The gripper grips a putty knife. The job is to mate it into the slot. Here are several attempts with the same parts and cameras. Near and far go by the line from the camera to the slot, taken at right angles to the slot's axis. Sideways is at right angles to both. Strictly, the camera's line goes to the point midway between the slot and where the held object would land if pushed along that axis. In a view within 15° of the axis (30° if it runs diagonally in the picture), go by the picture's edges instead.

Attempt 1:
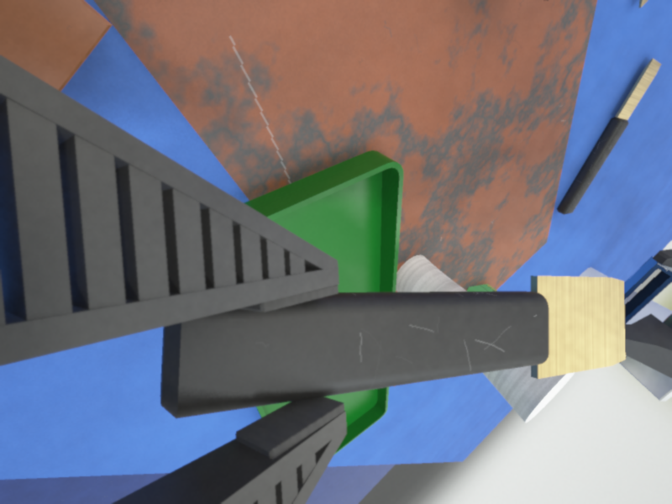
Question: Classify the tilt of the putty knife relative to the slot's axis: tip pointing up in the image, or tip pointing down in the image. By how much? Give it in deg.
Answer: 5 degrees down
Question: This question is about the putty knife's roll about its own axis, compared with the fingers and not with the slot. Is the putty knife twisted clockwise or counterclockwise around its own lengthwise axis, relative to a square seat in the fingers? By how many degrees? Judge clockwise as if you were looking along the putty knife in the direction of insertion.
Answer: 3 degrees counterclockwise
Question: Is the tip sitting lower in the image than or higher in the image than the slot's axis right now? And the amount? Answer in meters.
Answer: 0.0029 m lower
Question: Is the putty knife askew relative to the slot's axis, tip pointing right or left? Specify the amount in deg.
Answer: 25 degrees right
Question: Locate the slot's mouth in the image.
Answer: (629, 304)

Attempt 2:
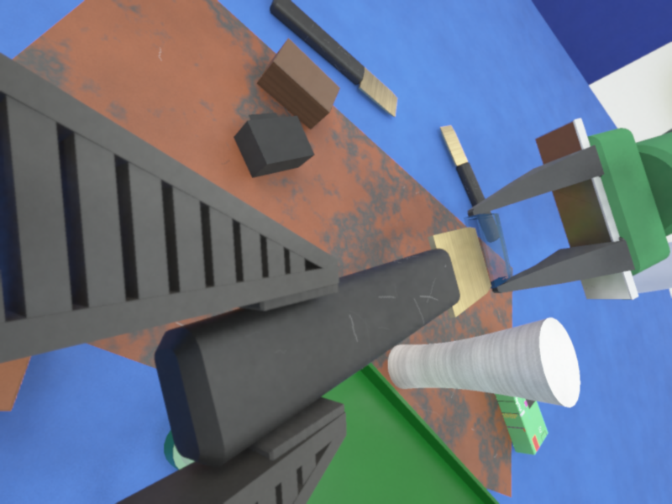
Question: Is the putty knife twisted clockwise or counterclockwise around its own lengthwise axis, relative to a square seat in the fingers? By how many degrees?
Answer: 12 degrees counterclockwise
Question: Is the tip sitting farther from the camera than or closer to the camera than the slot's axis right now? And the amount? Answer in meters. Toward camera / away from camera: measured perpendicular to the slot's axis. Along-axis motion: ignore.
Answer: 0.0011 m closer
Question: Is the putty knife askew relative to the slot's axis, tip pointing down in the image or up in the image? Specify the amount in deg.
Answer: 2 degrees up
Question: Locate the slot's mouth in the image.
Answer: (479, 252)

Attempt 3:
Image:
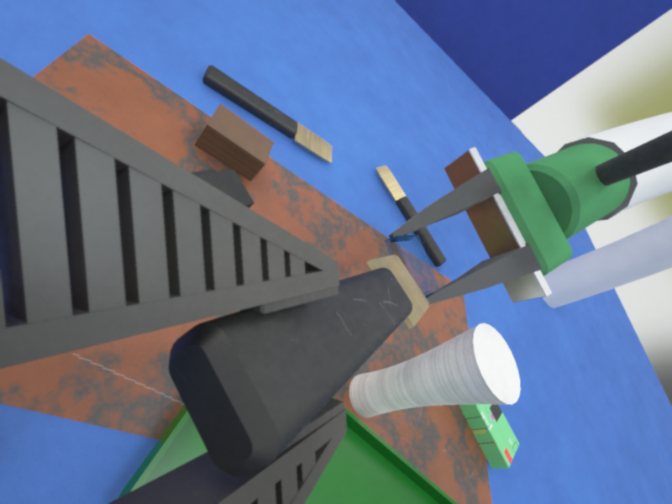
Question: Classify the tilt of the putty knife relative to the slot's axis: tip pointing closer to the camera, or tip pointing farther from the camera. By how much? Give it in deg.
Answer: 11 degrees farther
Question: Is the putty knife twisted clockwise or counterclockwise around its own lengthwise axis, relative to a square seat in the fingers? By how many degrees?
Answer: 32 degrees counterclockwise
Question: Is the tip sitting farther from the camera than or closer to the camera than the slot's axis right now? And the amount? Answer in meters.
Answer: 0.0044 m closer
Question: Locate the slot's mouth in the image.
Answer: (401, 269)

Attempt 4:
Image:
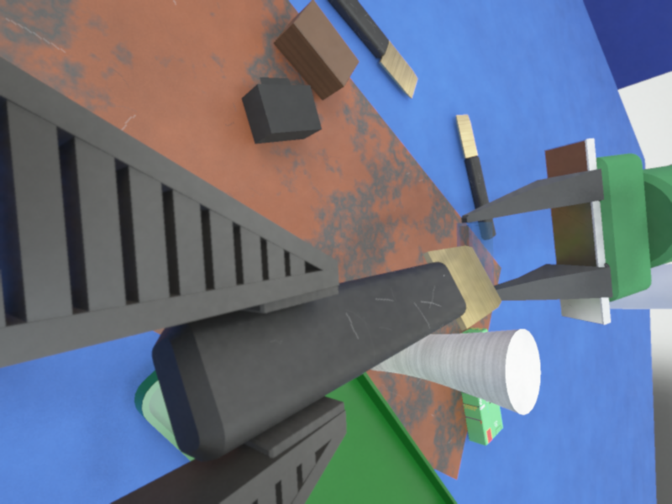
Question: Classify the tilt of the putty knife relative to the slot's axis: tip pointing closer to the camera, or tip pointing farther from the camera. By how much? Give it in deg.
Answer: 0 degrees
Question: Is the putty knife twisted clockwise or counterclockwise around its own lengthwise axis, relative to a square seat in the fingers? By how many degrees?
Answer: 27 degrees counterclockwise
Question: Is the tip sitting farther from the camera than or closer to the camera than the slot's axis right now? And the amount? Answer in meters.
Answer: 0.0057 m closer
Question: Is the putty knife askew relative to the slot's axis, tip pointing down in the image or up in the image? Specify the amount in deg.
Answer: 0 degrees
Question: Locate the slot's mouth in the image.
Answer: (465, 259)

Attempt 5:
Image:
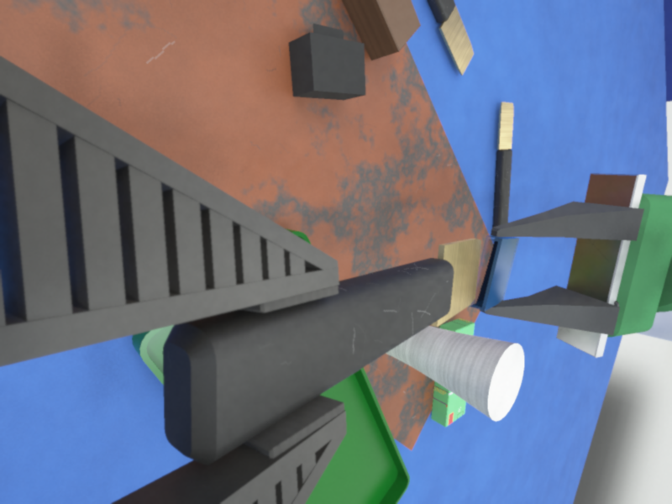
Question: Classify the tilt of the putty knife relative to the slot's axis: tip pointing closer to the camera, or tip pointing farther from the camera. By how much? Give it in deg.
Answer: 1 degree farther
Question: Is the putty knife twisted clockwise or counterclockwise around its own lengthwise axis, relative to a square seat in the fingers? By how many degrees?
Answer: 8 degrees clockwise
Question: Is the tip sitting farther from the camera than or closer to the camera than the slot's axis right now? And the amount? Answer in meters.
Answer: 0.0015 m farther
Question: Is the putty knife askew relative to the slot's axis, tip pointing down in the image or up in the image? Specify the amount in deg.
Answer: 3 degrees up
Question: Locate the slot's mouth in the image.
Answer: (485, 273)

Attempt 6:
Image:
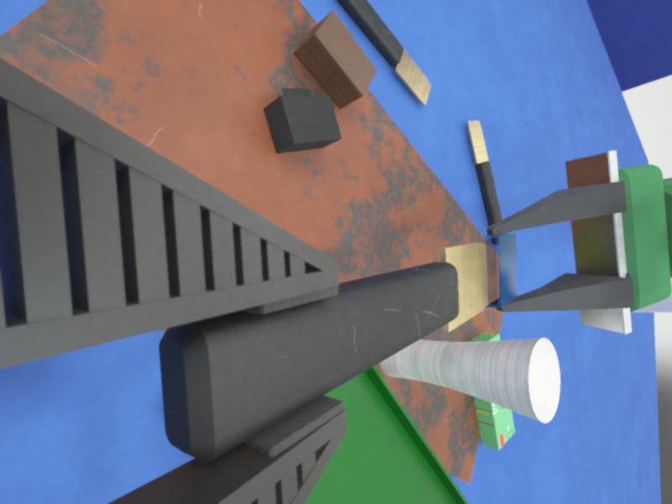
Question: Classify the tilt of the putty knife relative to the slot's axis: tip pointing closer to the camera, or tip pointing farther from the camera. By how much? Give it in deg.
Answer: 0 degrees
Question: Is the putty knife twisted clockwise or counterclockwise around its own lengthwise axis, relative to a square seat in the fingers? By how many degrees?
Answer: 0 degrees
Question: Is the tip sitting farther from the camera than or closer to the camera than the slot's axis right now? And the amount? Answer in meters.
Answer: 0.0000 m
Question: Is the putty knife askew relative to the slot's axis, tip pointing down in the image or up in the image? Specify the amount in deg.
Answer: 0 degrees
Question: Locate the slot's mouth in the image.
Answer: (492, 271)
